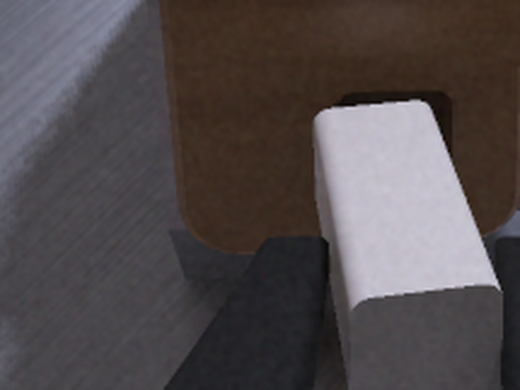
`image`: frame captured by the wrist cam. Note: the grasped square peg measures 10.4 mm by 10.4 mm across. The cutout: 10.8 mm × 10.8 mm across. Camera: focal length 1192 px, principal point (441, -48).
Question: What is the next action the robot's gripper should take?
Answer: Swing the grasped square peg's tail end 6° left, pivoting on its tip. Move the grasped square peg 2.0 mm right and 2.7 mm away from the camera. Then guide it straight in.
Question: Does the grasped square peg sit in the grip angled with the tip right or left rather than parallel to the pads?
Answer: left
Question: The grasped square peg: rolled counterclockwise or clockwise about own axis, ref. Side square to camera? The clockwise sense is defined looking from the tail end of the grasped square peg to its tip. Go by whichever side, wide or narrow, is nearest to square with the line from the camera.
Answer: clockwise
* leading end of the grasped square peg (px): (373, 157)
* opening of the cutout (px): (395, 146)
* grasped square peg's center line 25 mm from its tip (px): (424, 344)
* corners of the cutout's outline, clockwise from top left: (335, 97), (453, 92), (453, 193), (339, 199)
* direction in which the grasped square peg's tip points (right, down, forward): [-0.19, -0.35, 0.92]
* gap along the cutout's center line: 6.1 mm
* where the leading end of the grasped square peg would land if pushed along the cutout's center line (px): (371, 122)
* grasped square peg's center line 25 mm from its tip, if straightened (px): (389, 348)
